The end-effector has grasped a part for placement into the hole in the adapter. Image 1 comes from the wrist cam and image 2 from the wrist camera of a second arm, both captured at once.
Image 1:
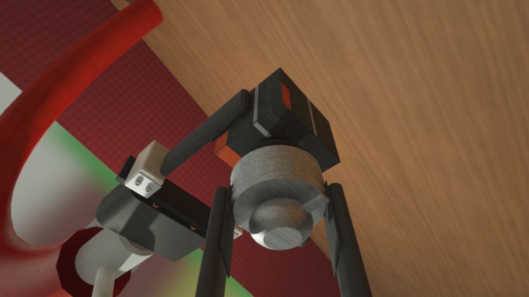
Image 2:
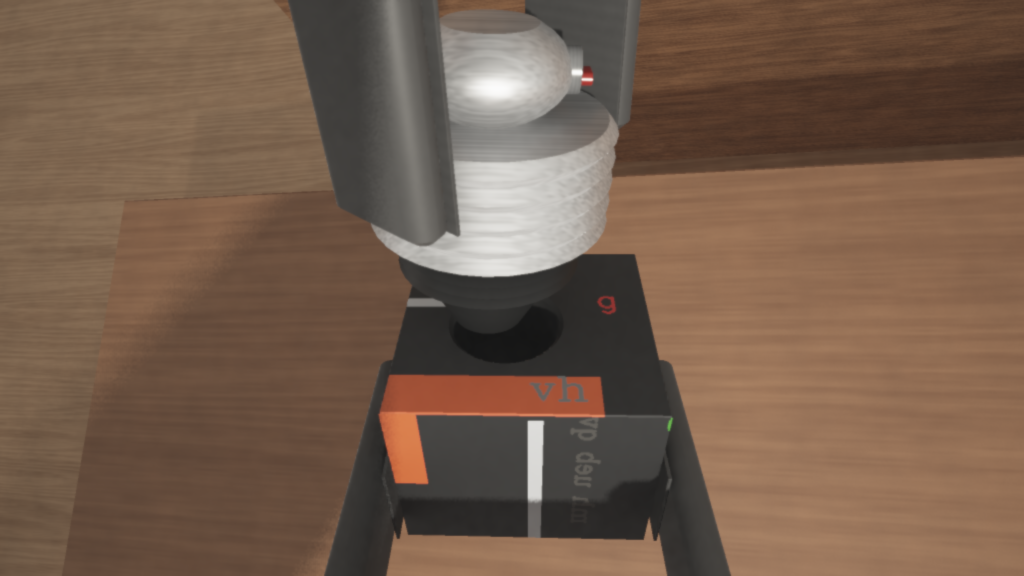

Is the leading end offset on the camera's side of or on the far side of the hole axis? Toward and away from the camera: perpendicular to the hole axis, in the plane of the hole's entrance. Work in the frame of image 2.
far side
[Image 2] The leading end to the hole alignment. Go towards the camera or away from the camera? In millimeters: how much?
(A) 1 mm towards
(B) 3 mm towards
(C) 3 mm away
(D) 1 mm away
B
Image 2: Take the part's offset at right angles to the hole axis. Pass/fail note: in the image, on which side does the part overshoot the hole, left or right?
Left
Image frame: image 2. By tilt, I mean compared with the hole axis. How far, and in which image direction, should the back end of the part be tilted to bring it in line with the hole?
2.7° to the left
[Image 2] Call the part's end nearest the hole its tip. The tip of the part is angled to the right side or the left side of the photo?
It is angled to the left side.
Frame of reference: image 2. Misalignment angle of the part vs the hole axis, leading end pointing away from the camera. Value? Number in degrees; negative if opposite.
-1.5
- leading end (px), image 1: (272, 147)
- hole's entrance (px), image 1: (273, 153)
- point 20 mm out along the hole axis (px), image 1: (273, 178)
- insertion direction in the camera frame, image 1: [0.01, -0.62, 0.78]
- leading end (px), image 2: (488, 310)
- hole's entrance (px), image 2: (506, 321)
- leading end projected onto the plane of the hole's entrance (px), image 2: (488, 312)
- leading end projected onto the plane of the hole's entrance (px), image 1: (272, 147)
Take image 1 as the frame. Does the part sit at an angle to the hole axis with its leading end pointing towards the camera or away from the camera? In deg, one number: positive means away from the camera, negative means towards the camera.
-0.9
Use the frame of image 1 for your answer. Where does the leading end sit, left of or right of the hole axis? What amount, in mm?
0 mm
